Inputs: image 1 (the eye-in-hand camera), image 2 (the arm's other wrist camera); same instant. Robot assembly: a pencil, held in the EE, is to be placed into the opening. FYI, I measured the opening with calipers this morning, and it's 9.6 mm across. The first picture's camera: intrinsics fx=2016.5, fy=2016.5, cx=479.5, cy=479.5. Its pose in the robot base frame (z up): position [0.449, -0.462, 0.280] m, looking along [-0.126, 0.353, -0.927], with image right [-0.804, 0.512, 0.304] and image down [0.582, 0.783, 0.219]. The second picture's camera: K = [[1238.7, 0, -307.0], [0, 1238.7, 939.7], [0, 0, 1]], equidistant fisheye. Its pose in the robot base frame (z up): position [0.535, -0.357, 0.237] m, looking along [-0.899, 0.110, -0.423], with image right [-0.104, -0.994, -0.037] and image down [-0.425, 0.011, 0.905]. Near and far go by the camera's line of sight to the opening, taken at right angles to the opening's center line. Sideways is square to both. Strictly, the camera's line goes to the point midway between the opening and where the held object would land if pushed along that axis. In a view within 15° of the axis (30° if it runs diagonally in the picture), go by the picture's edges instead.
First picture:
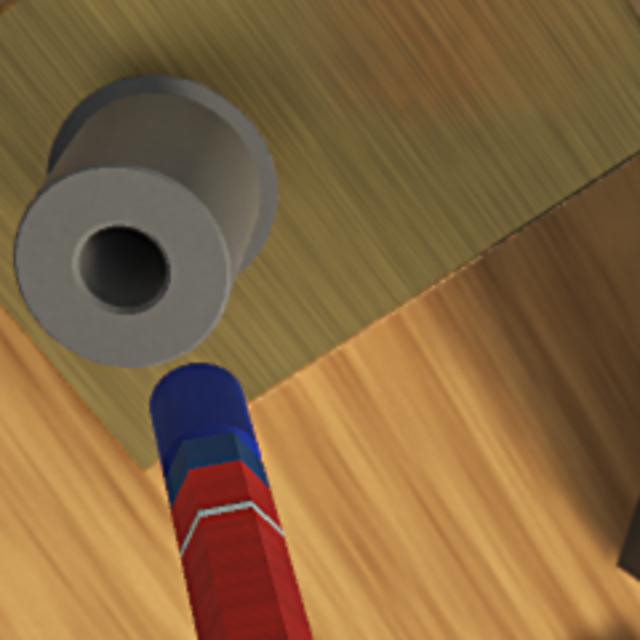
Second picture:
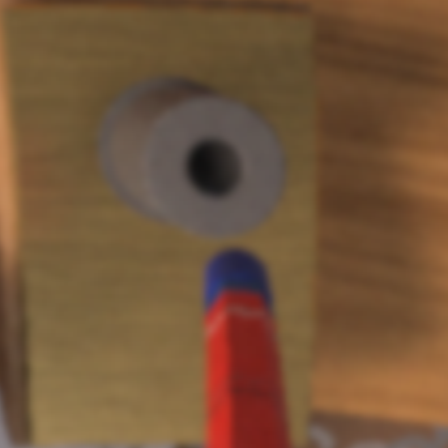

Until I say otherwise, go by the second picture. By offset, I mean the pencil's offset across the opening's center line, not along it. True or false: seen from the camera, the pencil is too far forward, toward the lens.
True
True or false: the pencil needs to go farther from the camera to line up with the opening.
True
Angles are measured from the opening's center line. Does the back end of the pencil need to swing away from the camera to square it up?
Yes
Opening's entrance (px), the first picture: [121, 269]
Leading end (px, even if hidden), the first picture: [195, 398]
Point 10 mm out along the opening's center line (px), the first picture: [104, 303]
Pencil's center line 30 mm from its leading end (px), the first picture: [242, 588]
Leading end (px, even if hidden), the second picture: [236, 275]
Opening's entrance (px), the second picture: [216, 167]
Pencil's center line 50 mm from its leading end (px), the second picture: [249, 436]
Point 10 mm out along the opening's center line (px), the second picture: [234, 175]
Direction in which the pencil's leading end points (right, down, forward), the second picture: [0.33, -0.75, 0.57]
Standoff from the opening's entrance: 34.4 mm
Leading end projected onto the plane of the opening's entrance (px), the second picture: [175, 233]
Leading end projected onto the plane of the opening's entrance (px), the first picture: [243, 265]
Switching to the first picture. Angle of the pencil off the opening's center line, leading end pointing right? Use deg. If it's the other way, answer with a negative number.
-17.0
